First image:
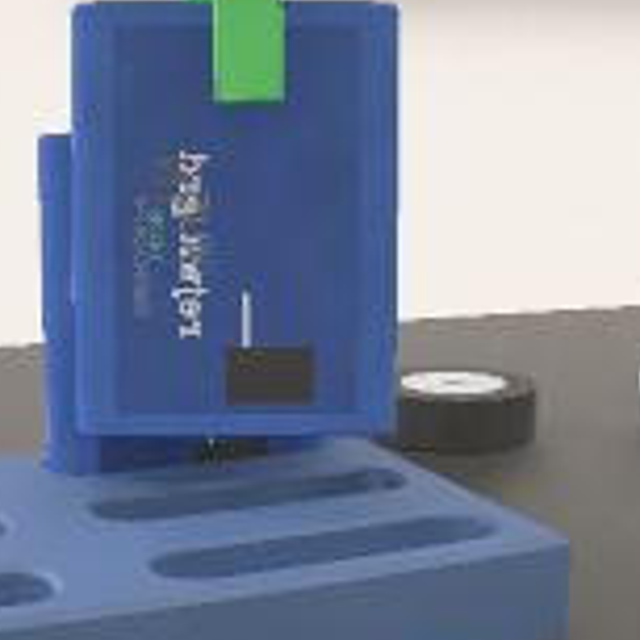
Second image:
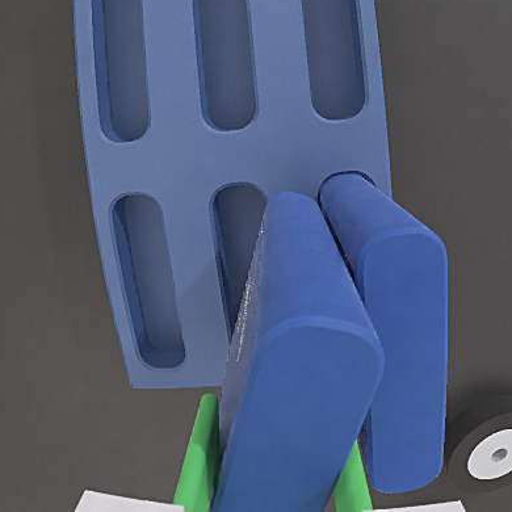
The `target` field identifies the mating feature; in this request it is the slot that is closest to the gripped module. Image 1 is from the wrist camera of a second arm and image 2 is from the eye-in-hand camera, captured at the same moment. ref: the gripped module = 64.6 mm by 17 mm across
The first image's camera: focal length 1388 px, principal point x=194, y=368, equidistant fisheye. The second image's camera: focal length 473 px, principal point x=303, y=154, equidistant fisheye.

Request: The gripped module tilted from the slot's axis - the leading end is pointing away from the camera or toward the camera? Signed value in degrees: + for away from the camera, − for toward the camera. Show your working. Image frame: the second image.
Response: If it were straight, the gripped module would be seen about 22° from end-on
It's seen about 22° from end-on
Its rear end leans 22 - 22 = 0°
=> 0
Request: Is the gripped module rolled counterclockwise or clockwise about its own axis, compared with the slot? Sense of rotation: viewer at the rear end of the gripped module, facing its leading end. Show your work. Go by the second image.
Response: Across its leading end, its midline runs from x=248, y=285 to x=295, y=296
Matched to the slot, that would run from x=248, y=293 to x=296, y=289
So it's rolled about 20° clockwise
=> clockwise
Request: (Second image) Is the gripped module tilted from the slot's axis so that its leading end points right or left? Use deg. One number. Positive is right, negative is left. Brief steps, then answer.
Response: Leading end at x=272, y=291
50 mm back along its center line: x=272, y=378
If it were straight, that would be at x=269, y=375
The difference has a component of 3.1 px right
At about 4.71 px/mm, that's 3.1 / 4.71 = 0.7 mm
Its rear end leans asin(0.7 / 50) = 1° that way, so its leading end points left
=> -1
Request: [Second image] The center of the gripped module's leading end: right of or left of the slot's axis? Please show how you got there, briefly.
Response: Leading end at x=272, y=291, slot at x=248, y=281
Gap along the axis ≈ 11.2 mm
Pushed straight in, it lands at x=272, y=279
Its miss has a component of 23.6 px right
Scale that way ≈ 3.0 px/mm
Offset = 23.6 / 3.0 = 7.9 mm
=> right
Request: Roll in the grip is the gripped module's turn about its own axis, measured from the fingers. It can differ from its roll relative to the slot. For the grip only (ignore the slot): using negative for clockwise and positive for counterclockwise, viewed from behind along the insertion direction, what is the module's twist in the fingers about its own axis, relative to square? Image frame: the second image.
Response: -12°
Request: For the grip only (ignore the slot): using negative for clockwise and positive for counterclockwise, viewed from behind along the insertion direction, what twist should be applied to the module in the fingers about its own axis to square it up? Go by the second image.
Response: 12°
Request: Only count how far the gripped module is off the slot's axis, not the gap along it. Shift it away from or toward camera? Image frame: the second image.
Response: Away
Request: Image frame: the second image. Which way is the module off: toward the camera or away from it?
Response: Toward the camera, 1.8 mm.
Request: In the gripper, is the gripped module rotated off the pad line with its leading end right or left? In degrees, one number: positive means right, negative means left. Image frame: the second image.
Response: -1
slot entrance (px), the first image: x=251, y=492
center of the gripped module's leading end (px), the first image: x=235, y=429
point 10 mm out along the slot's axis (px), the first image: x=251, y=444
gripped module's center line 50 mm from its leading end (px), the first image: x=235, y=183
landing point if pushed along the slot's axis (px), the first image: x=236, y=482
